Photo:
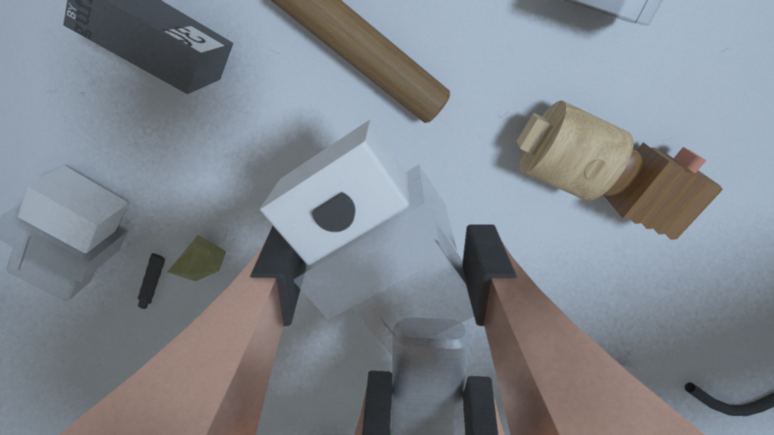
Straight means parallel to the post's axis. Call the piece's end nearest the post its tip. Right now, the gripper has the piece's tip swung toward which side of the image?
Right
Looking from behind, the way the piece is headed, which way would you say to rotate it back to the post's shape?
Clockwise.
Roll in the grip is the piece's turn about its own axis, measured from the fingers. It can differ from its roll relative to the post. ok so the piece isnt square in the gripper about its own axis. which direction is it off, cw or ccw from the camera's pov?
cw
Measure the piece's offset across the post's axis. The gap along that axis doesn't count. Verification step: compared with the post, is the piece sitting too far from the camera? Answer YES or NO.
NO
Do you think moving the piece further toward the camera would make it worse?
Yes
